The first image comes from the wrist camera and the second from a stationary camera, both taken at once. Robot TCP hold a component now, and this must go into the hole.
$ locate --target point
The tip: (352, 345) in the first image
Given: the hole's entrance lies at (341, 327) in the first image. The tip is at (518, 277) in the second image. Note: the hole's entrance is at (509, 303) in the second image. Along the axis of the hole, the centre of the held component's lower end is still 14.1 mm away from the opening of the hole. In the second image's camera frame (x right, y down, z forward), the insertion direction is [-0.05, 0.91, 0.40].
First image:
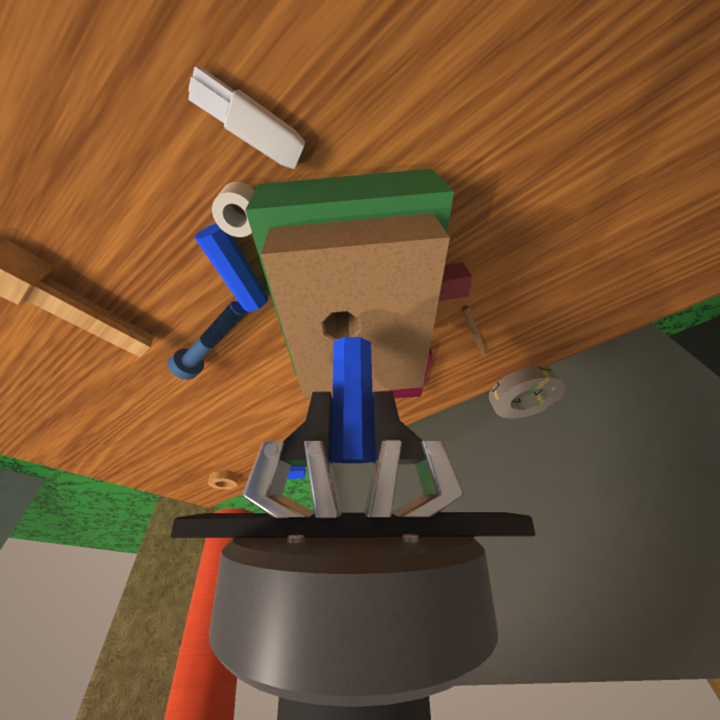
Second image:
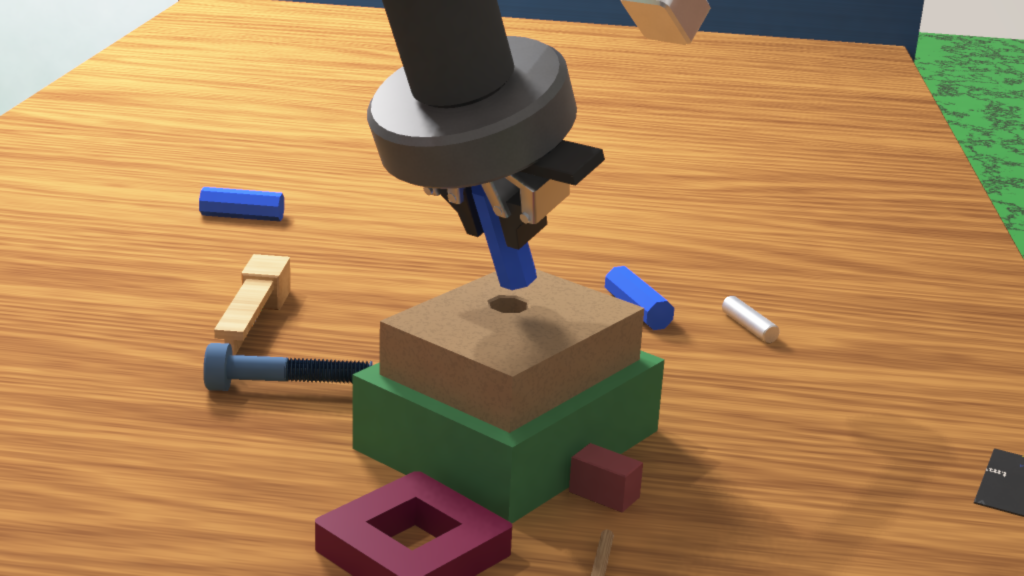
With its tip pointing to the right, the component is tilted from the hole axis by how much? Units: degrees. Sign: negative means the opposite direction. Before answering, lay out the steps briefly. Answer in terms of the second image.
Tip at (518, 277)
10 mm back along its center line: (512, 259)
If it were straight, that would be at (519, 257)
The difference has a component of 6.2 px to the left
At about 2.26 px/mm, that's 6.2 / 2.26 = 2.7 mm
Its tail end leans asin(2.7 / 10) = 16° that way, so its tip points to the right
So: +16
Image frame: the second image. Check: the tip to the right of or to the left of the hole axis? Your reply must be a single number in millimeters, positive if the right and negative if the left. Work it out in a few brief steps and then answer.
Tip at (518, 277), hole at (509, 303)
Gap along the axis ≈ 14.1 mm
Pushed straight in, it lands at (516, 306)
Its miss has a component of 7.7 px to the right
Scale that way ≈ 2.22 px/mm
Offset = 7.7 / 2.22 = 3.5 mm
So: +3.5
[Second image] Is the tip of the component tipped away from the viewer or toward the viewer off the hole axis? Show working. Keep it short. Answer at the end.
Tip at (518, 277)
10 mm back along its center line: (512, 259)
If it were straight, that would be at (519, 257)
The difference has a component of 1.9 px toward the viewer
At about 0.87 px/mm, that's 1.9 / 0.87 = 2.2 mm
Its tail end leans asin(2.2 / 10) = 13° that way, so its tip points away from the viewer
So: away
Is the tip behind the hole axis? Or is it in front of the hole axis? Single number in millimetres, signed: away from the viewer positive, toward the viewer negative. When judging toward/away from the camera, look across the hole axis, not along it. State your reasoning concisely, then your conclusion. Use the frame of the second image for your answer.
The second image: tip at (518, 277), hole at (509, 303)
The first image: tip at (352, 345), hole at (341, 327)
Let g be the gap along the axis, d the offset away from the second image's camera, and s the offset to the right in the second image
s ≈ 3.5 mm
In the second image it looks 11.8 mm out along the axis: 0.91 g + 0.41 d = 11.8
In the first image it looks 8.8 mm out along the axis: 0.64 g - 0.59 d - 0.5 s = 8.8
Solving: g = 14.1 mm, d = -2.6 mm
So: -2.6
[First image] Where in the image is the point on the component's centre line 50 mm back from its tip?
(352, 460)
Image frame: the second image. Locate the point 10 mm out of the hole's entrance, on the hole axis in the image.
(510, 283)
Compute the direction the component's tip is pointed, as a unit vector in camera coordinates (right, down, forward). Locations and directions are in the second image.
[0.23, 0.78, 0.58]
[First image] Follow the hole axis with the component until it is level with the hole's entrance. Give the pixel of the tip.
(350, 326)
